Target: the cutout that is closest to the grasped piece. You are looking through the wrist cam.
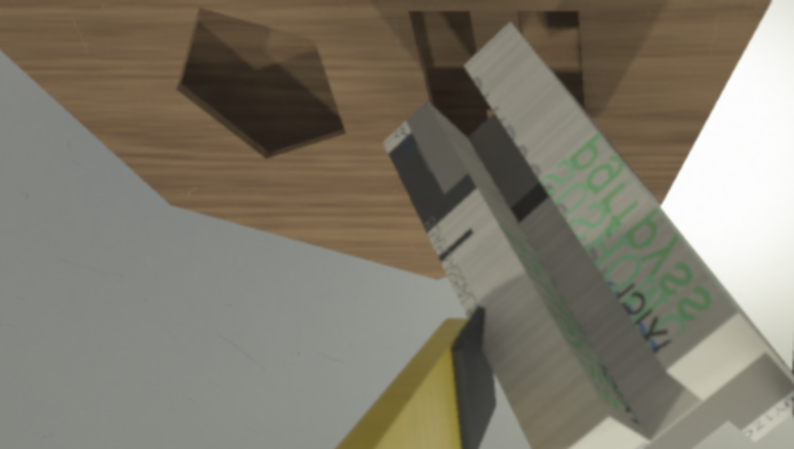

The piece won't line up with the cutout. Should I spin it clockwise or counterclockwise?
Spin it 31.5° clockwise.

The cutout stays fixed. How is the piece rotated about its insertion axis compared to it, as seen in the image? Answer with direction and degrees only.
counterclockwise 31.5 degrees

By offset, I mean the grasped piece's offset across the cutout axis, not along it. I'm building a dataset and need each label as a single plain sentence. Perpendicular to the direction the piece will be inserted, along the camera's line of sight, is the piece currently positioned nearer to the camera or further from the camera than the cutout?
It is positioned further from the camera.

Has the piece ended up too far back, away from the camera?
Yes

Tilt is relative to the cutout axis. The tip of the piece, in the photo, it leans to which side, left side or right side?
left

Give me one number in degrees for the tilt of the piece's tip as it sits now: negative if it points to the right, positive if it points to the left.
+25.6°

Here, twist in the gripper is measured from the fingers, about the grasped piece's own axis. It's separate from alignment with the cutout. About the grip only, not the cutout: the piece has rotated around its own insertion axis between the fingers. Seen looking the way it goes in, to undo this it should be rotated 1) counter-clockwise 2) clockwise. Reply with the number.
2

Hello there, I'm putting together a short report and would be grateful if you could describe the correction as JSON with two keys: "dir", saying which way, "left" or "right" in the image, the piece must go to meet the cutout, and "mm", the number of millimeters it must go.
{"dir": "left", "mm": 1.1}

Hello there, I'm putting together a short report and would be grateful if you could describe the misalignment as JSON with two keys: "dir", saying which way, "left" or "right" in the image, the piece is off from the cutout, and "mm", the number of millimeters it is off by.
{"dir": "right", "mm": 1.1}

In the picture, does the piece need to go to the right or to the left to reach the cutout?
It needs to go to the left.
